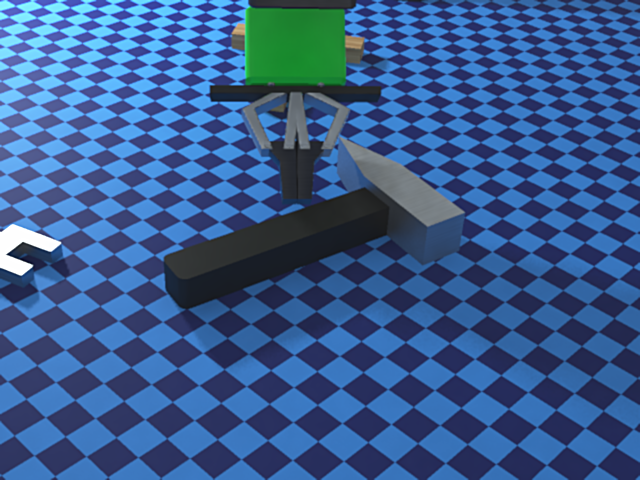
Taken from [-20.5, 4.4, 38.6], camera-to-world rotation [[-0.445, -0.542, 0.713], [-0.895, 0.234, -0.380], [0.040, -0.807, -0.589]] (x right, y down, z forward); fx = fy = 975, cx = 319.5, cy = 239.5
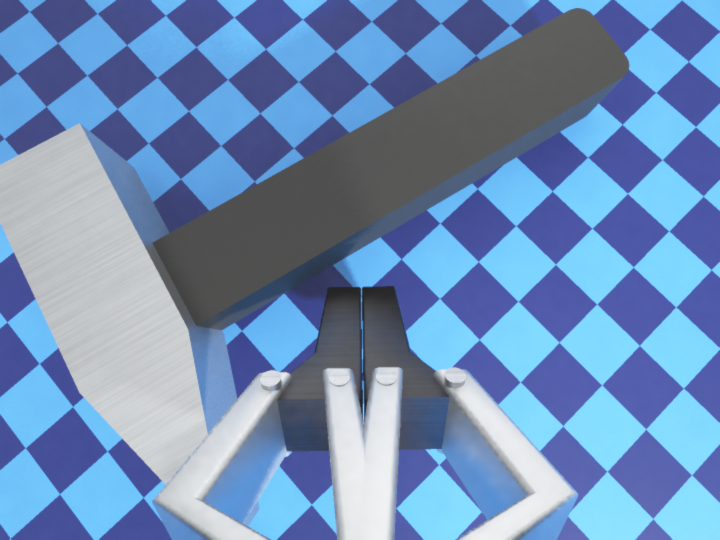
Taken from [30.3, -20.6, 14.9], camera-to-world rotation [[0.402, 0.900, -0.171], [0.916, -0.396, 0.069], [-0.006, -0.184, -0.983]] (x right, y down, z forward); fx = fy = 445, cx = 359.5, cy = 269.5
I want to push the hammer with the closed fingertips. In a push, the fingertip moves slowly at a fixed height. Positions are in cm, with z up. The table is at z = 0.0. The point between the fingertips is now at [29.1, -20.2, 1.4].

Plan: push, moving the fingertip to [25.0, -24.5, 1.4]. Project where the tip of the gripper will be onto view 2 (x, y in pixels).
[181, 247]

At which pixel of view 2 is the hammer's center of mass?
[154, 291]

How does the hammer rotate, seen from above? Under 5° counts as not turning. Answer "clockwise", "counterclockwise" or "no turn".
counterclockwise

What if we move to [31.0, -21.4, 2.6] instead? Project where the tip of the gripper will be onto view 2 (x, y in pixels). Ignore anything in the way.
[347, 390]

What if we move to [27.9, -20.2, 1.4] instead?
[345, 274]
